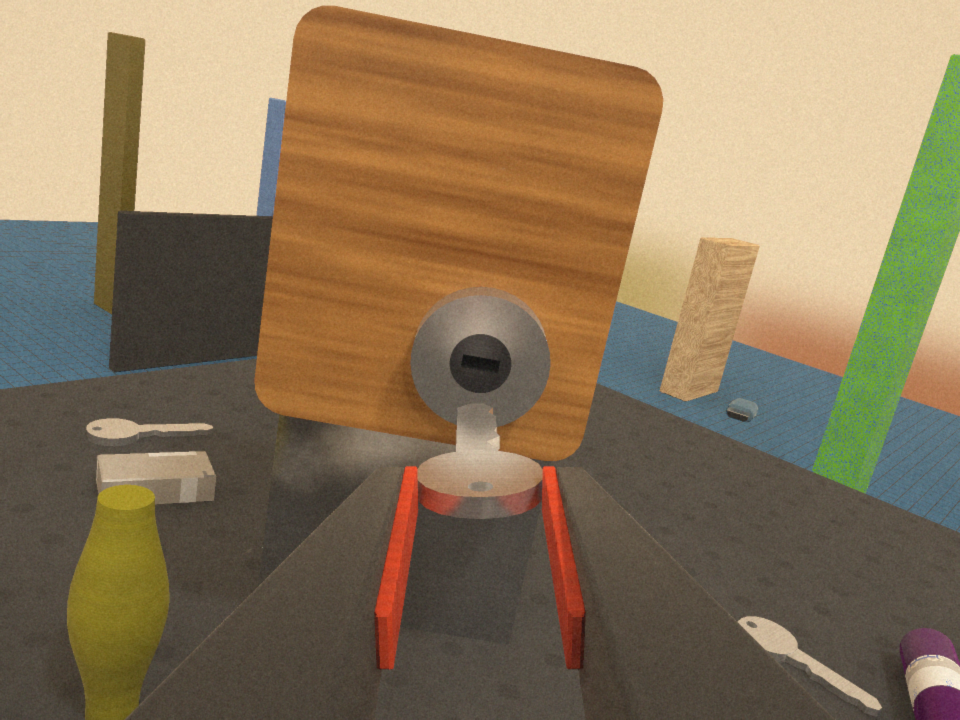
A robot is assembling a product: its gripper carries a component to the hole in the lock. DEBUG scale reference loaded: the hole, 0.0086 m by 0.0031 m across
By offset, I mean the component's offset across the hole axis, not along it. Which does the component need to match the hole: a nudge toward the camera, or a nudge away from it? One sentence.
It needs a nudge toward the camera.
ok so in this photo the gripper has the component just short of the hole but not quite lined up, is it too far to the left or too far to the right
too far to the left
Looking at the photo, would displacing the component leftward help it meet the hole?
No
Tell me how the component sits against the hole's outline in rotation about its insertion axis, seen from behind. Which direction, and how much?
Counterclockwise, 11 degrees
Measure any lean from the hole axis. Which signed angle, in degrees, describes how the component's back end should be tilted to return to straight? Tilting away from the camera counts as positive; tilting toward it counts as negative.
+3°
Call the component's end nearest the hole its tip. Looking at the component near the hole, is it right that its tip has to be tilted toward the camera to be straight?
Yes
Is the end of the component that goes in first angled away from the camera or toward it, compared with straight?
away
